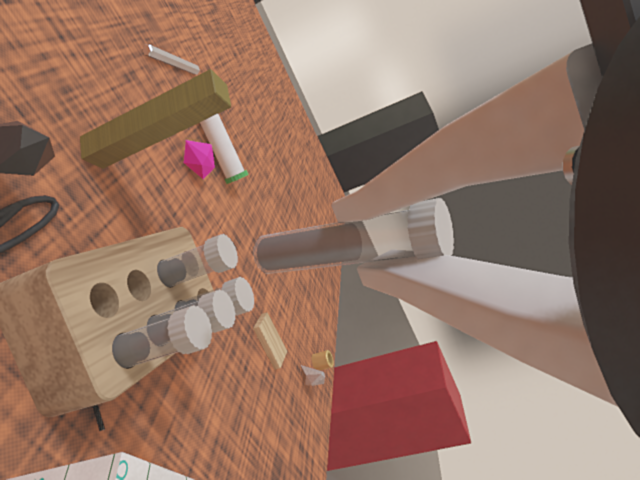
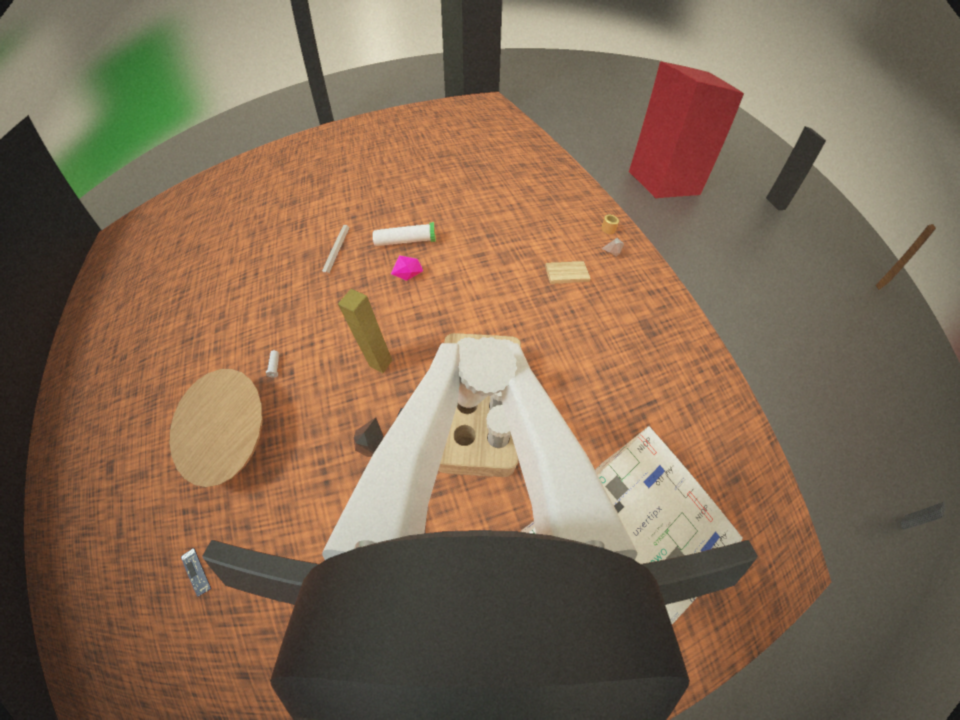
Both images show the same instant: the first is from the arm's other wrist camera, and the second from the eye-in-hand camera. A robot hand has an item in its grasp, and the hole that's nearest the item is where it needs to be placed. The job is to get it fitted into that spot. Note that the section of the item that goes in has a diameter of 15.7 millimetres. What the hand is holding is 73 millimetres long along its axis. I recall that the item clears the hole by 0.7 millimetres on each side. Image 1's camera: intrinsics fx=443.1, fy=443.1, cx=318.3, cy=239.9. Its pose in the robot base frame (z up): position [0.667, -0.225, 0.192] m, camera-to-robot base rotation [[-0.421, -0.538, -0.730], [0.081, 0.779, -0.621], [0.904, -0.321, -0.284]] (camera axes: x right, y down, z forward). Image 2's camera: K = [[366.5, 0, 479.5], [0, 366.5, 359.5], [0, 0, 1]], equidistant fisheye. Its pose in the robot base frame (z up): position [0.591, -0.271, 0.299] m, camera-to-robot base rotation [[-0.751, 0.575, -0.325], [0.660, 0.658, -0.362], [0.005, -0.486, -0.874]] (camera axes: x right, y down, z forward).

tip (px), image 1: x=264, y=254
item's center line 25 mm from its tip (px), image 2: x=473, y=386
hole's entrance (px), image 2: x=464, y=435
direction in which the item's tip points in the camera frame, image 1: [-0.85, 0.13, 0.52]
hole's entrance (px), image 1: x=104, y=300

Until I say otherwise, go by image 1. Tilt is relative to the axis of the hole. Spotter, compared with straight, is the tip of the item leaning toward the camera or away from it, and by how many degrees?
Away from the camera, 15.3°

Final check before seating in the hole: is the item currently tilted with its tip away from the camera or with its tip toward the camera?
It is tilted with its tip 15.3° away from the camera.

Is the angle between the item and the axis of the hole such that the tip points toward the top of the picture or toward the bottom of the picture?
up

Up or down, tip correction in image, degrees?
Down 8.7°
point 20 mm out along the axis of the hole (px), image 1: x=139, y=287
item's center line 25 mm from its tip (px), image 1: x=316, y=247
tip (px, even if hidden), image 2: x=468, y=393
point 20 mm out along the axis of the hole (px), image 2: x=463, y=426
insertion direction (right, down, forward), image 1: [-0.90, 0.32, 0.28]

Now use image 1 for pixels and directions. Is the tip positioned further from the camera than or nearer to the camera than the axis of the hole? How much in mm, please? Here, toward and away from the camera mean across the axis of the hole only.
1.8 mm nearer

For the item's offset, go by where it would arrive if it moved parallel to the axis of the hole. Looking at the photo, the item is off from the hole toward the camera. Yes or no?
Yes
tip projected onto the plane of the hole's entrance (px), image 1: x=106, y=311
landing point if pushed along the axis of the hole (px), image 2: x=471, y=438
